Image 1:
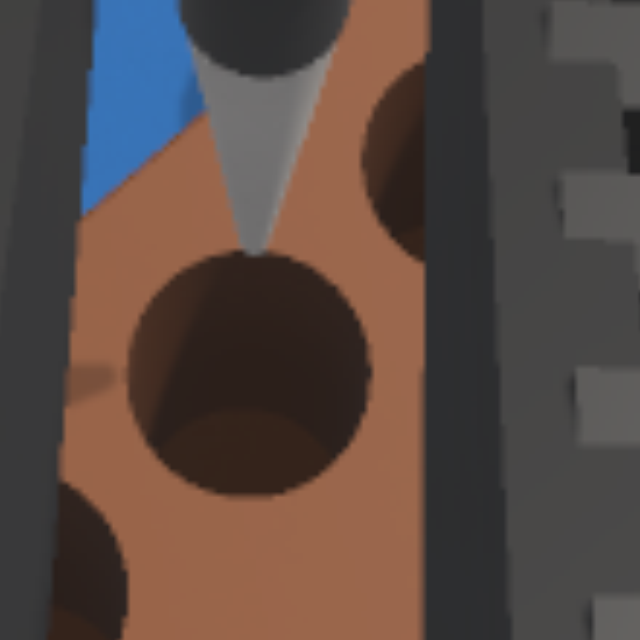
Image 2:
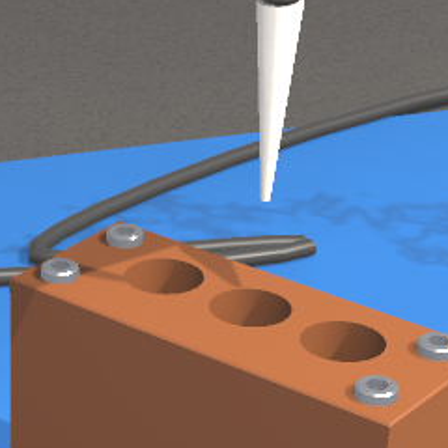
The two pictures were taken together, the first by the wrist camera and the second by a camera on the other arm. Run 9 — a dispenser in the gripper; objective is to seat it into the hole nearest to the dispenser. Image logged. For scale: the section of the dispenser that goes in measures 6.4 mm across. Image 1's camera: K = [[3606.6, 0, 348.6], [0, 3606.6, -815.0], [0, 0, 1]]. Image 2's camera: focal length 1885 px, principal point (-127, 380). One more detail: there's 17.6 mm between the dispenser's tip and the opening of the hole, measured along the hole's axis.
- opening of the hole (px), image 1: (248, 371)
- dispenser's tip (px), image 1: (254, 241)
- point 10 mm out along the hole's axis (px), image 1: (251, 313)
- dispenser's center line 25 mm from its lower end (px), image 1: (261, 46)
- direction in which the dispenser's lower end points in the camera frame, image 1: [-0.03, 0.56, 0.83]
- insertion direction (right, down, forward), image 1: [-0.04, 0.55, 0.83]
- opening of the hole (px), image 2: (250, 307)
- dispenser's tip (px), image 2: (265, 199)
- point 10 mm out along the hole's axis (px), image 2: (254, 247)
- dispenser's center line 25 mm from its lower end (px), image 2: (277, 34)
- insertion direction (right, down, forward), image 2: [0.04, 0.86, 0.50]
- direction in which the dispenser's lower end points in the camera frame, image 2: [0.03, 0.86, 0.50]
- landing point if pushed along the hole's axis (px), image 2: (257, 307)
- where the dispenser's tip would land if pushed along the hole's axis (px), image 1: (249, 350)

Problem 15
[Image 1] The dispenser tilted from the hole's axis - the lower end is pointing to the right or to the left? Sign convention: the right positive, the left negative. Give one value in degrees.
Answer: 0.1

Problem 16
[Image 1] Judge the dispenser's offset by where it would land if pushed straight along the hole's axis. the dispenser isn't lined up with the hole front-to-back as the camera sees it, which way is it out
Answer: back, away from the camera

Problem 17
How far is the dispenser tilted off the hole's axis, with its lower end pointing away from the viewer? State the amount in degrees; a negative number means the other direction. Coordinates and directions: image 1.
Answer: -0.2

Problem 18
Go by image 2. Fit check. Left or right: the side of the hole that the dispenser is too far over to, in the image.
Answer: Right

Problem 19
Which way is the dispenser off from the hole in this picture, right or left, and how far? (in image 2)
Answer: Right, 1.0 mm
